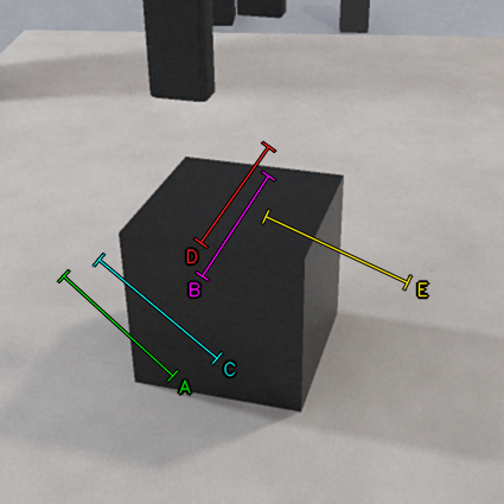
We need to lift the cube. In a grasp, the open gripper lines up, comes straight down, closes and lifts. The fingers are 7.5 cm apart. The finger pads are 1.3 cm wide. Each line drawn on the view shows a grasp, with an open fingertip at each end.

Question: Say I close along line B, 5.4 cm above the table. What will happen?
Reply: It's held firmly, and lifts cleanly.
